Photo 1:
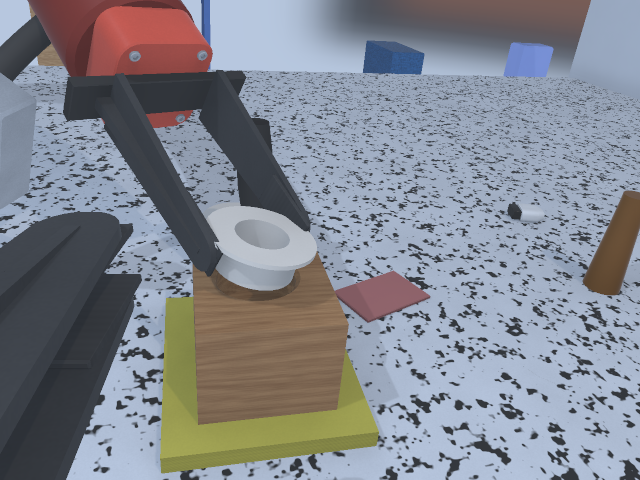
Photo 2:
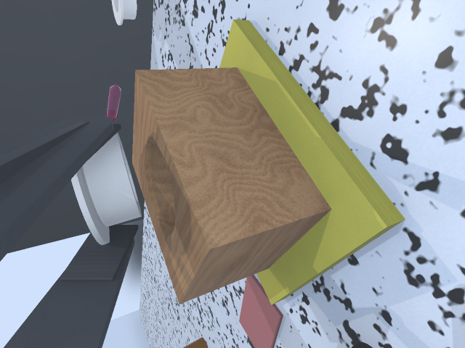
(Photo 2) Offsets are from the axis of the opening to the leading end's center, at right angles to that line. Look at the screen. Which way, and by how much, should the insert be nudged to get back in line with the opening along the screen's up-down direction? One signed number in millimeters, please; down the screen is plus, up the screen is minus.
+7.6 mm

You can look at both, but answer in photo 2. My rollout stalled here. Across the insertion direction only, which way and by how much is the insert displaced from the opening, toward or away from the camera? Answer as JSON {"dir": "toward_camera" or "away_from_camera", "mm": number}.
{"dir": "away_from_camera", "mm": 2.1}

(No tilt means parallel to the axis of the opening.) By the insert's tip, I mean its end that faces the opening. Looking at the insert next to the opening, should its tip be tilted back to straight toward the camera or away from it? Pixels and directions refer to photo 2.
Its tip should be tilted back away from the camera.

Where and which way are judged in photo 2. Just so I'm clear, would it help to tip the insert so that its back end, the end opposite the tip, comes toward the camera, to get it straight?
Yes

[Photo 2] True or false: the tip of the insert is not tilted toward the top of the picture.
False

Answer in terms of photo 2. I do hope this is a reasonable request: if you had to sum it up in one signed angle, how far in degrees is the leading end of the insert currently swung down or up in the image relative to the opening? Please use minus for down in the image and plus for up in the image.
+4°
